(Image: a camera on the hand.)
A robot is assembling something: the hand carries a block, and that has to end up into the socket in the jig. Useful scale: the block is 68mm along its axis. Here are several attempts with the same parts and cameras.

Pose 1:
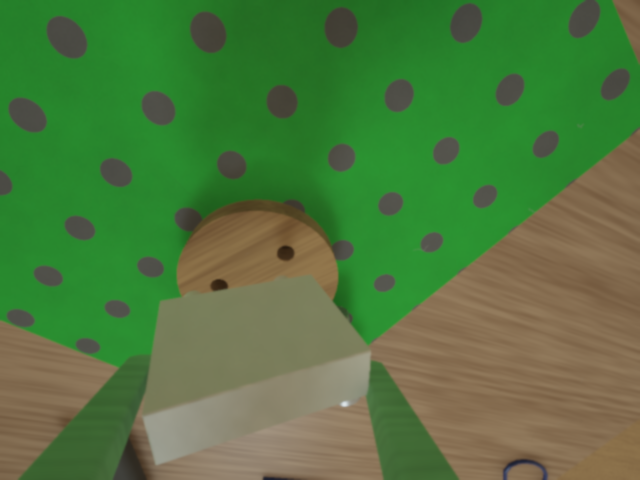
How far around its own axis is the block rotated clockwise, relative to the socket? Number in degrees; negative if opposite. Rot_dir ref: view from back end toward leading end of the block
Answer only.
29

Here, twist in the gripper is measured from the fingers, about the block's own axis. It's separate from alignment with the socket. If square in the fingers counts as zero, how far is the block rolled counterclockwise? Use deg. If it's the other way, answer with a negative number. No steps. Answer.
9

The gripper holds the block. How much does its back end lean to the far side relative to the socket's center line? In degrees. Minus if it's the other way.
-12

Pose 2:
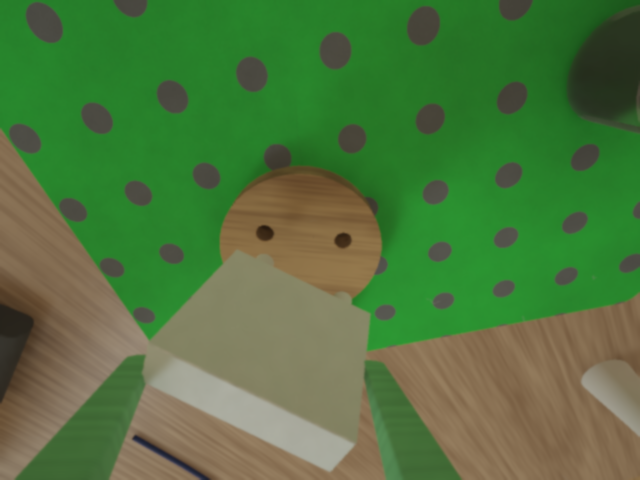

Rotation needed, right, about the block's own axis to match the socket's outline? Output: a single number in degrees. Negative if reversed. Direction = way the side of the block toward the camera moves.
-16

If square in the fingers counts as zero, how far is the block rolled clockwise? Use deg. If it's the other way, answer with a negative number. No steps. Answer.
14

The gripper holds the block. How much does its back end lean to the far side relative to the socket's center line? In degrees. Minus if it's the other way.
-1

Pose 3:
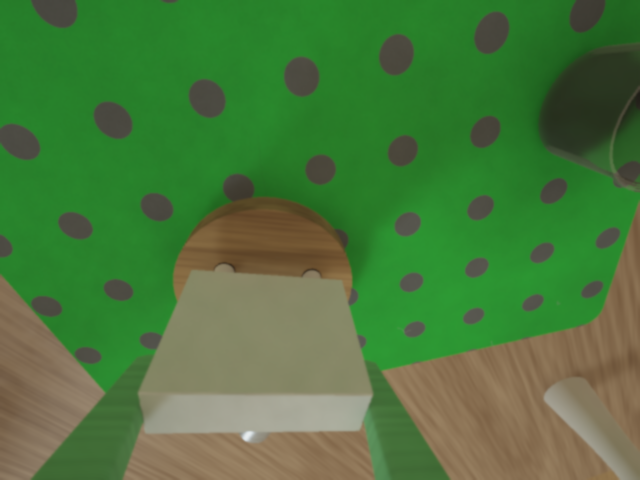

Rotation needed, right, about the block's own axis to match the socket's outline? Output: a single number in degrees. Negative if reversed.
0

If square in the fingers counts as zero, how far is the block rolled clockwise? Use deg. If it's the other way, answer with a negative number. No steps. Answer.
0

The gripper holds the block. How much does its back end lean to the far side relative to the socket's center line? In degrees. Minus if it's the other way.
0

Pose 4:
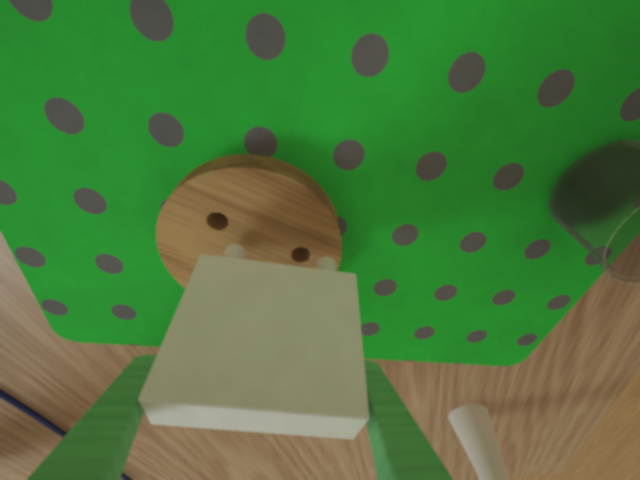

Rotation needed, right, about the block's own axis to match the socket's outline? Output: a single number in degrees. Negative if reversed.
20

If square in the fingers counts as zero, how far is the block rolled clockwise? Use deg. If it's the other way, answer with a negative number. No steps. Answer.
-1

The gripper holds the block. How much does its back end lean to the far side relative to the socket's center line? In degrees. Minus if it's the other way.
6

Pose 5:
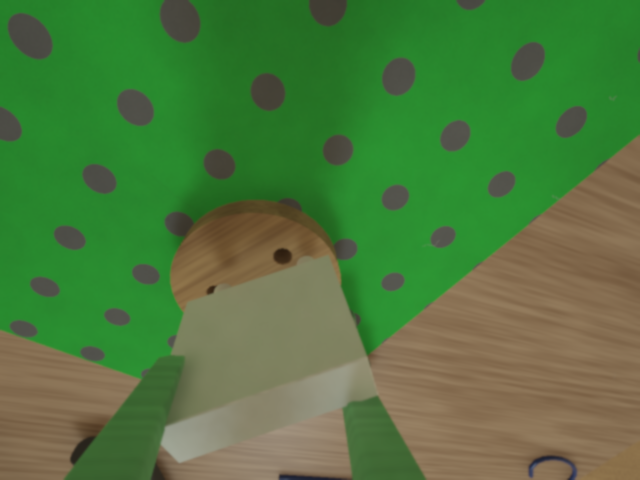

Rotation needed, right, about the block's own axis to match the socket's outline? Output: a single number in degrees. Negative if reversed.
-15

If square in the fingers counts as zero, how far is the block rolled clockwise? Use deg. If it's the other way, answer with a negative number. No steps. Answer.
-25

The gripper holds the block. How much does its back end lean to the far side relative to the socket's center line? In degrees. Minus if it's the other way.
-4

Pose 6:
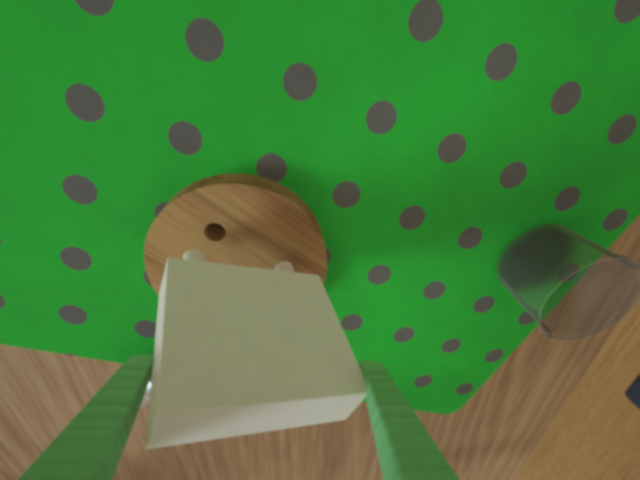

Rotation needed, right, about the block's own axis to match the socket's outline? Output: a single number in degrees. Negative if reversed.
19

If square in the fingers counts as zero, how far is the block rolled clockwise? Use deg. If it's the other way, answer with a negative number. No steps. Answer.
15

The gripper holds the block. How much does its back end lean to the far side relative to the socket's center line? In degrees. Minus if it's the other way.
7

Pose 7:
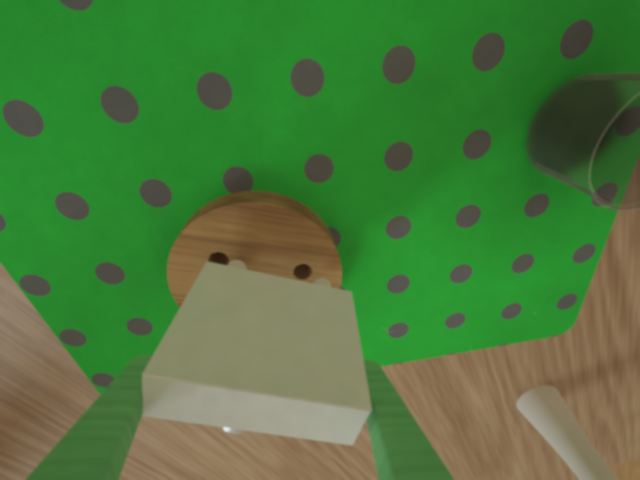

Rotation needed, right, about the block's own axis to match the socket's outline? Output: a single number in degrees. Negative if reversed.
-2

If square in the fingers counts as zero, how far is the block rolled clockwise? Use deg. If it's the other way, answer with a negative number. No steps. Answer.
6

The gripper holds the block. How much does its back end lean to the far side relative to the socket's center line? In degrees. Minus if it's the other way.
-1
